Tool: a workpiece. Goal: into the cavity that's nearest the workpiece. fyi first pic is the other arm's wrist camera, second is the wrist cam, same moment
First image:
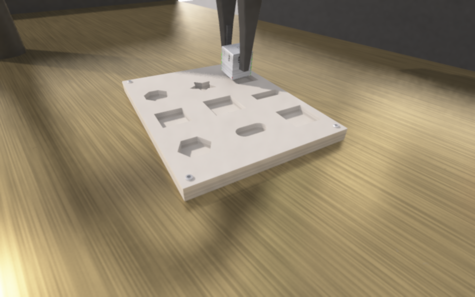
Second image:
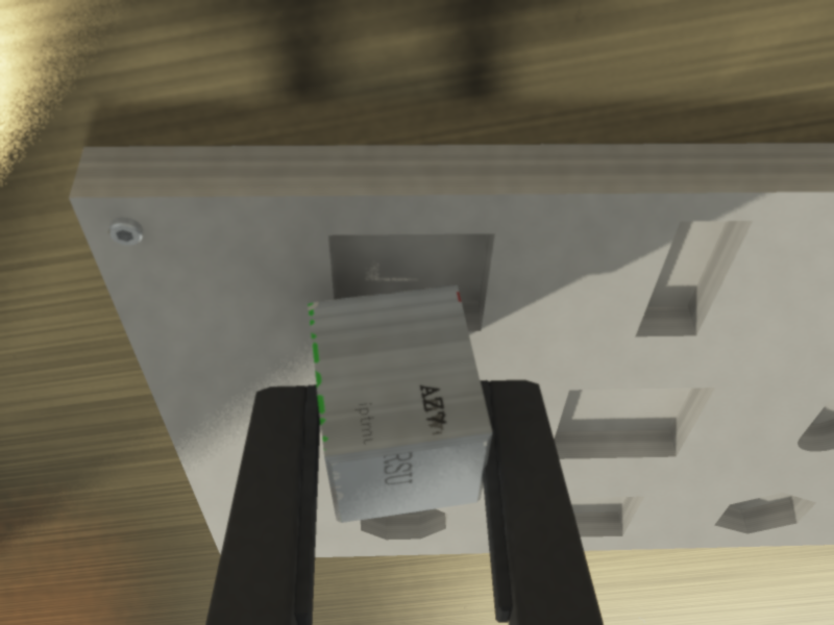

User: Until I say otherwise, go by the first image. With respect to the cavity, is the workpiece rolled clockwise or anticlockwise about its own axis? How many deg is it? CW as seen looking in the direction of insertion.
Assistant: anticlockwise, 1 deg
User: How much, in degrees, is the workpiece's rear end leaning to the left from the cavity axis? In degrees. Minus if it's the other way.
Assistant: -2
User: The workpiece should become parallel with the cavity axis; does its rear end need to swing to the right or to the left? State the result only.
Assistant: left
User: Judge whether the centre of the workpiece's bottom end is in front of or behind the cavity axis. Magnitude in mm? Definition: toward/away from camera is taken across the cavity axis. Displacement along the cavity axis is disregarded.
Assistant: behind, 1 mm
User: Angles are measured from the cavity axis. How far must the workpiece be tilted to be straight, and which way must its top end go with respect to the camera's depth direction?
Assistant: 7 degrees, top end away from the camera
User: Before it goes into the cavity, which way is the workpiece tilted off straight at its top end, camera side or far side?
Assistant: Camera side
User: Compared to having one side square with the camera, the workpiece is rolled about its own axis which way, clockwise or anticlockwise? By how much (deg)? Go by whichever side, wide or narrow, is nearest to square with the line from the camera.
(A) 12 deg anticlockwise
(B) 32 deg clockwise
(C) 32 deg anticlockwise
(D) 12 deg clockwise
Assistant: C
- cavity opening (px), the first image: (242, 77)
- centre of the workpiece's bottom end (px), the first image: (235, 73)
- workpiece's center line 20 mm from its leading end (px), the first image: (237, 52)
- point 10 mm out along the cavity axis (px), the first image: (242, 67)
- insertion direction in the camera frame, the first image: [-0.02, 0.80, 0.60]
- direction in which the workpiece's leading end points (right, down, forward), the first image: [-0.06, 0.72, 0.70]
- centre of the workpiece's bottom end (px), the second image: (384, 332)
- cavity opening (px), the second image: (410, 286)
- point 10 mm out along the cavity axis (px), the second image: (412, 345)
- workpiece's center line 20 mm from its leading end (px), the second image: (405, 461)
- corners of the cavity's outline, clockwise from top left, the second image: (328, 235), (495, 233), (481, 331), (336, 333)
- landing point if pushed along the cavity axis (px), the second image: (383, 309)
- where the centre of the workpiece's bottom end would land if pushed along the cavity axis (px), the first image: (235, 77)
